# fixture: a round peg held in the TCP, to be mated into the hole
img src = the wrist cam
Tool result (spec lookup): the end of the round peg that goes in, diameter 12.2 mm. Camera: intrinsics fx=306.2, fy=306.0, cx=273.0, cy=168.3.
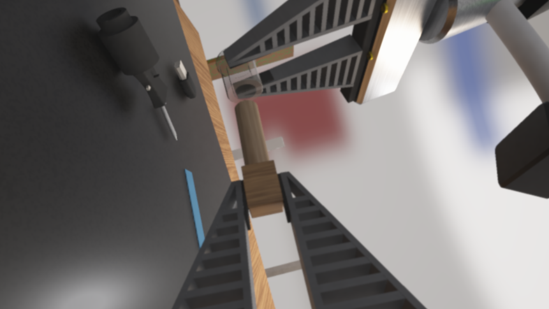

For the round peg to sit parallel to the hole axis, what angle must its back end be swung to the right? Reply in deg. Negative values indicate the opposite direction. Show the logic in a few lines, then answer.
Leading end at (245, 105)
50 mm back along its center line: (263, 191)
If it were straight, that would be at (270, 191)
The difference has a component of 7.5 px to the left
At about 2.17 px/mm, that's 7.5 / 2.17 = 3.5 mm
Its back end leans asin(3.5 / 50) = 4° that way, so its leading end points to the right
Answer: 4
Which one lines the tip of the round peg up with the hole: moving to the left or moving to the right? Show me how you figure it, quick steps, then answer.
Leading end at (245, 105), hole at (245, 92)
Gap along the axis ≈ 8.8 mm
Pushed straight in, it lands at (241, 92)
Its miss has a component of 3.5 px to the left
Scale that way ≈ 1.85 px/mm
Offset = 3.5 / 1.85 = 1.9 mm
Answer: right
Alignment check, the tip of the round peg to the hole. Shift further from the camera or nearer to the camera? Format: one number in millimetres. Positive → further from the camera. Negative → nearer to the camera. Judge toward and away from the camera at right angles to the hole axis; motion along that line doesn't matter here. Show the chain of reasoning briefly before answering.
Leading end at (245, 105), hole at (245, 92)
Gap along the axis ≈ 8.8 mm
Pushed straight in, it lands at (241, 92)
Its miss has a component of 0.3 px nearer to the camera
Scale that way ≈ 1.19 px/mm
Offset = 0.3 / 1.19 = 0.3 mm
Answer: 0.3
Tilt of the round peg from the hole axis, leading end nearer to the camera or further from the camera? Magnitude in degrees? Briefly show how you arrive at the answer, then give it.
If it were straight, the round peg would be seen about 54° from end-on
It's seen about 52° from end-on
Its back end leans 54 - 52 = 2° nearer to the camera, so its leading end points further from the camera
Answer: further, 2°
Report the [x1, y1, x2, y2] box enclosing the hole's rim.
[233, 84, 256, 99]
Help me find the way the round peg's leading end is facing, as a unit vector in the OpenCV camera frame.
[-0.20, -0.88, 0.43]
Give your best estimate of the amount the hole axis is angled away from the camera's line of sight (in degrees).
52°
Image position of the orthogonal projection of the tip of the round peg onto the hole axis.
(249, 105)
